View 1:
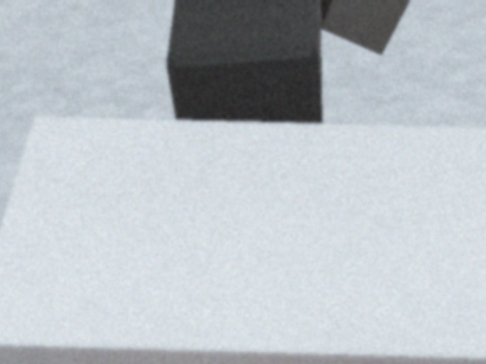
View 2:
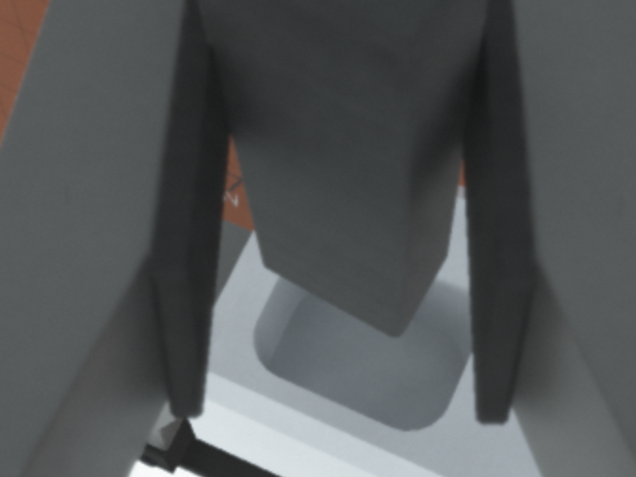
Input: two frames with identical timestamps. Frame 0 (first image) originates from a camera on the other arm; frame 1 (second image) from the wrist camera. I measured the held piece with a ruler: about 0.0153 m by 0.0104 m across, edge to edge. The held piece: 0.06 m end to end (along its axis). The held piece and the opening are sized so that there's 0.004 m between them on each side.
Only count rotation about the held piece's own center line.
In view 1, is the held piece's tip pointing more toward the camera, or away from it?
toward
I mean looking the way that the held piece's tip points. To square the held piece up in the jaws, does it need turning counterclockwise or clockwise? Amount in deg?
counterclockwise, 28.6 degrees
